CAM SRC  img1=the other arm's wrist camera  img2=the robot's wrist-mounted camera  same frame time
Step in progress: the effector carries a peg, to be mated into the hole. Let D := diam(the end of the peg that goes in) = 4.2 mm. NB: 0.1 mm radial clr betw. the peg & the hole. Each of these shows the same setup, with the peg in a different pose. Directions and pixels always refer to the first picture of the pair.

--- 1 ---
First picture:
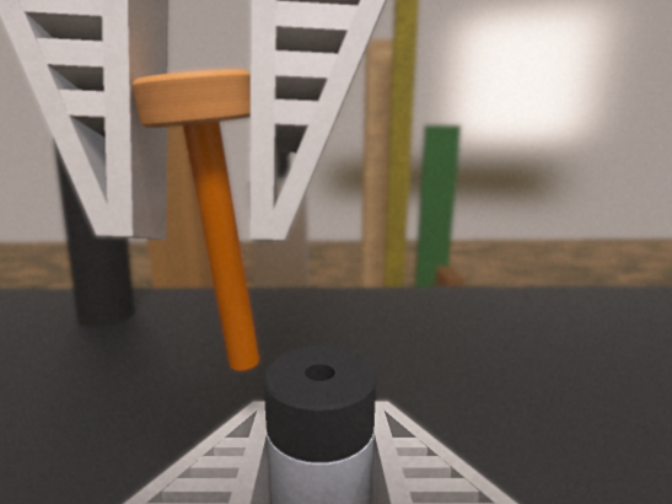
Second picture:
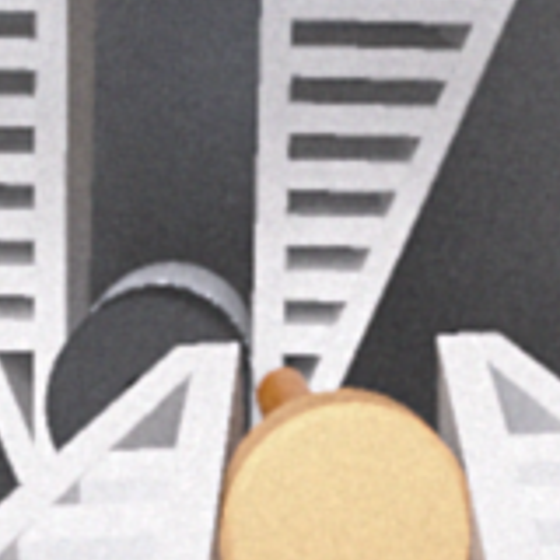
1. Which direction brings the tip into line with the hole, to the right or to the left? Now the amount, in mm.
11 mm right
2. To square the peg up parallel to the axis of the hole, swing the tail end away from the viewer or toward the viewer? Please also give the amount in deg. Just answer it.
1 degree away
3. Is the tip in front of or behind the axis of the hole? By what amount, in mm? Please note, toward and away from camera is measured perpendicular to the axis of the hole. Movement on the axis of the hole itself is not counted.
0 mm
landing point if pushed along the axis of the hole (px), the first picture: [245, 377]

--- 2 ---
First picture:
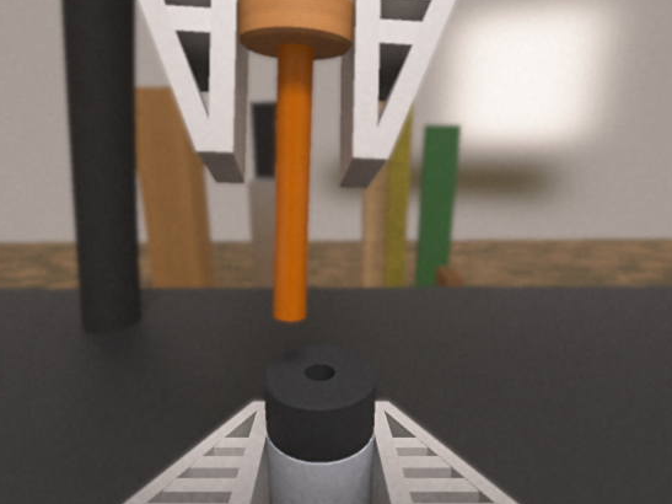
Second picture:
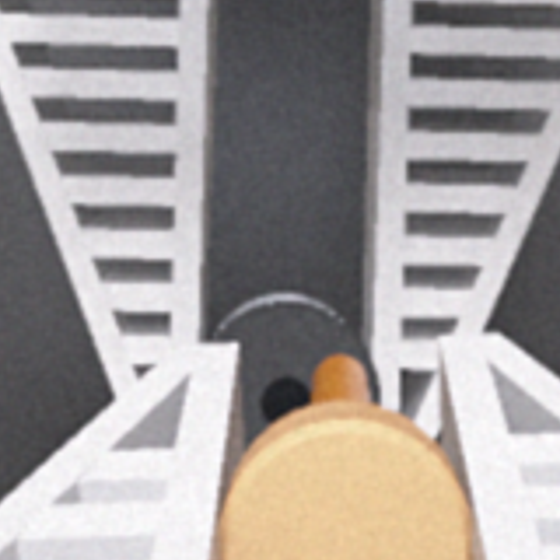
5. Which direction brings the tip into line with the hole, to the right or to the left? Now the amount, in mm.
4 mm right
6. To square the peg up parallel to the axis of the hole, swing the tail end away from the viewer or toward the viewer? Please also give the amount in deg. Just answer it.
7 degrees toward
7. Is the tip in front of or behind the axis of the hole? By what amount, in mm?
3 mm in front
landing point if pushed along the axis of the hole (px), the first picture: [291, 383]

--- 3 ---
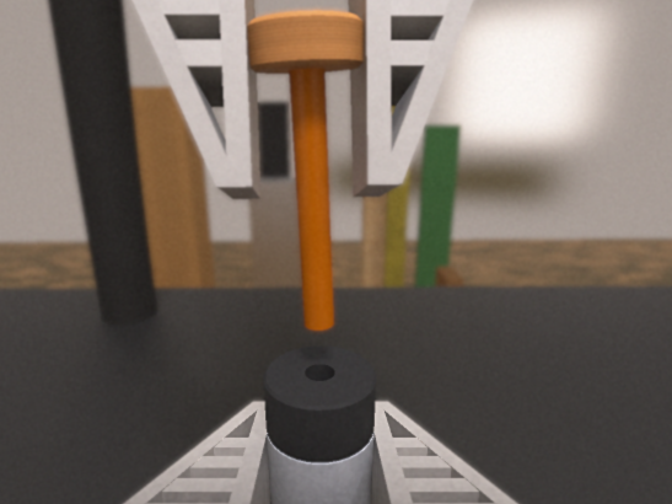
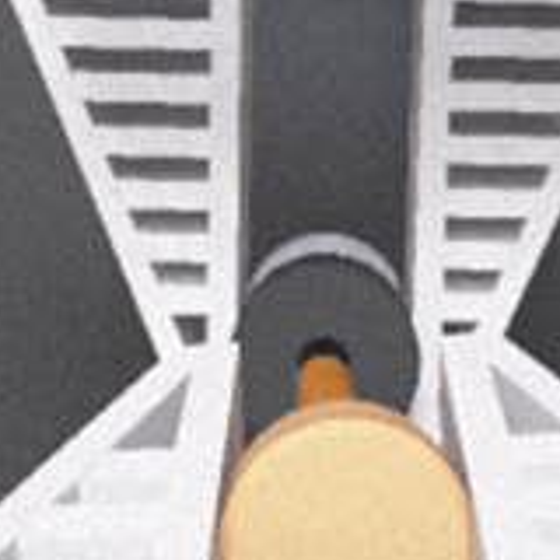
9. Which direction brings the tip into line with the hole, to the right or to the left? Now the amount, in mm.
0 mm
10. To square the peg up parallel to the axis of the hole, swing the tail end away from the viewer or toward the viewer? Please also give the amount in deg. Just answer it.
0 degrees
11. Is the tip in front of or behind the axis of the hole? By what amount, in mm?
0 mm
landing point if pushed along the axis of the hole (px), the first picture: [319, 372]

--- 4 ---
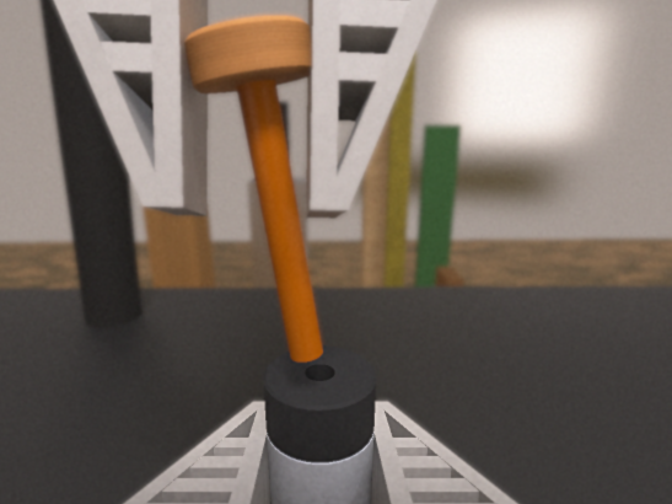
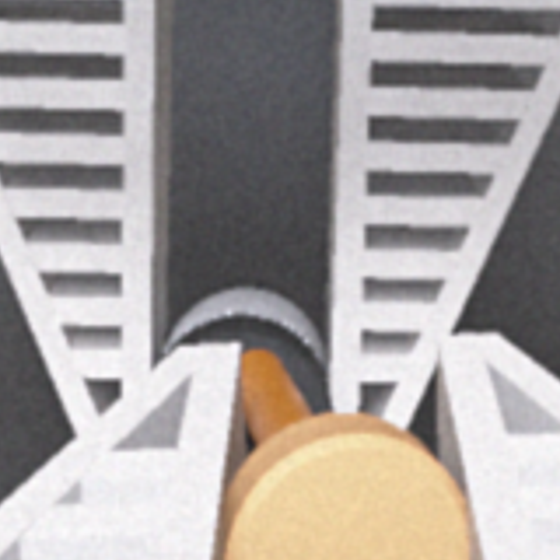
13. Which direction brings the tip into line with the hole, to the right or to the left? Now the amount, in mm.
2 mm right
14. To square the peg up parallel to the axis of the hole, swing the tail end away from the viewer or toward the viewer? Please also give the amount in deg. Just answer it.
2 degrees toward
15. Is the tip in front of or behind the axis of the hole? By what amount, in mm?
6 mm in front
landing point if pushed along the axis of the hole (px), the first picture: [307, 397]

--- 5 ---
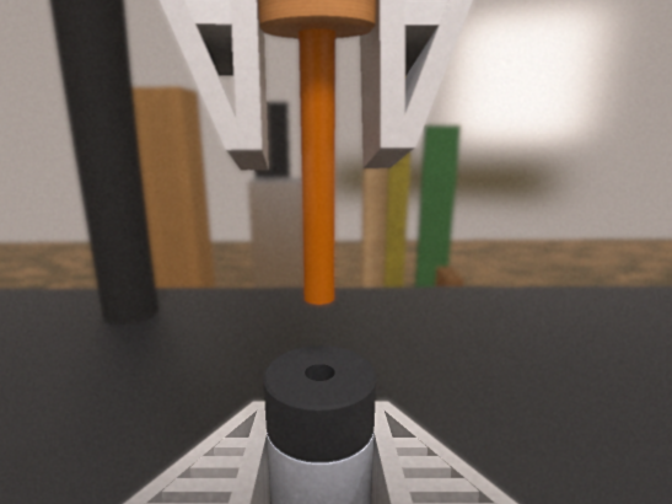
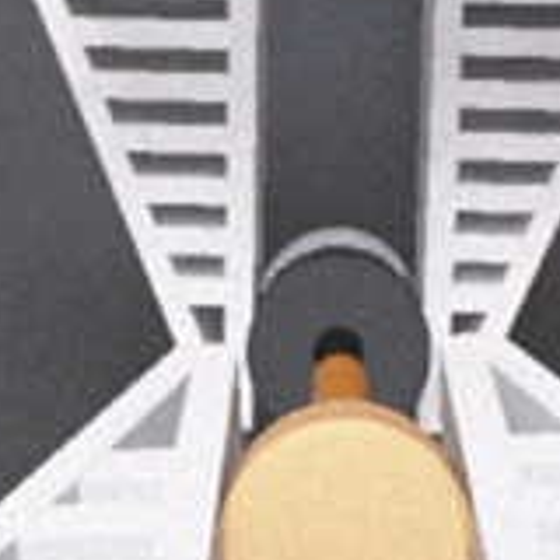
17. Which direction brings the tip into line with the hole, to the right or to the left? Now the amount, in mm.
0 mm
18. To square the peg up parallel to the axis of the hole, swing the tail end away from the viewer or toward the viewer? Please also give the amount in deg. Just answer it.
0 degrees
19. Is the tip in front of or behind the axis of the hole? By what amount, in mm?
0 mm
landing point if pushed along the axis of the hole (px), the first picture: [319, 372]
